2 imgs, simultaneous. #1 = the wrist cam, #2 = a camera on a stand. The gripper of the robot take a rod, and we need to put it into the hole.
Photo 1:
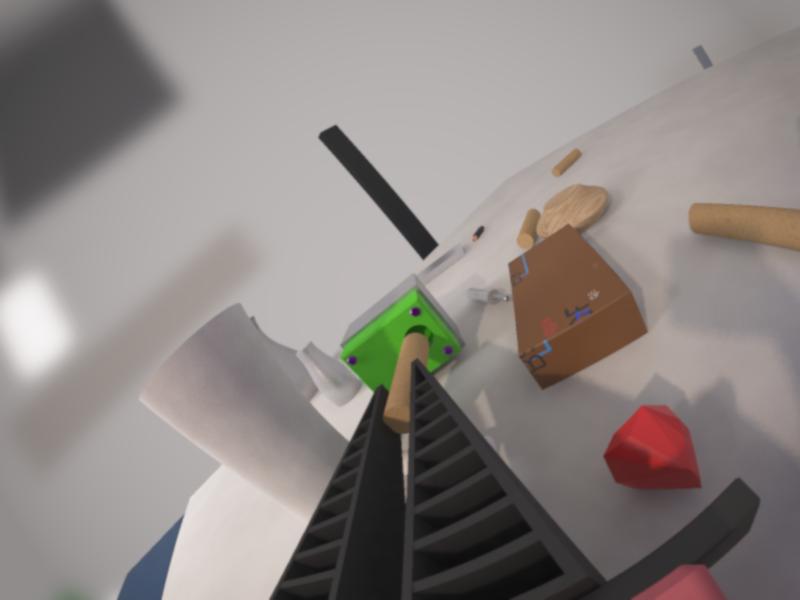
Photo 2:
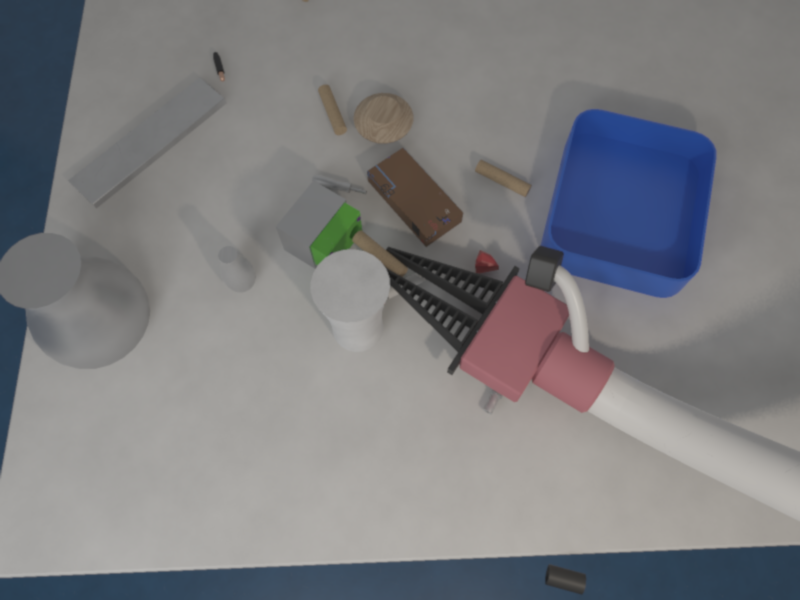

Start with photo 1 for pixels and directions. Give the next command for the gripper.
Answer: Swing the rod's tail end 7.9° to the right and 4.8° nearer to the camera, pivoting on its leading end. Shift the rod 2.2 mm to the right and 1.2 mm nearer to the camera. Then slide it straight in.
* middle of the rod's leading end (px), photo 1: (415, 345)
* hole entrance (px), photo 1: (419, 338)
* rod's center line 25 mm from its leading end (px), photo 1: (411, 370)
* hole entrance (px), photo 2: (354, 231)
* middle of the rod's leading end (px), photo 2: (357, 236)
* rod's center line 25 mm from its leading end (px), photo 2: (375, 251)
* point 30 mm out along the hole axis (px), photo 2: (379, 246)
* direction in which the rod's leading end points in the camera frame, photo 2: [-0.74, -0.62, 0.26]
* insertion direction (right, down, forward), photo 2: [-0.84, -0.51, 0.21]
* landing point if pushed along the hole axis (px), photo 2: (352, 233)
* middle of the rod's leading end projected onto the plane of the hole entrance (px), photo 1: (415, 341)
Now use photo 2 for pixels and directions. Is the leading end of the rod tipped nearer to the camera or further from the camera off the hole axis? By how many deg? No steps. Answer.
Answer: 3.5° further
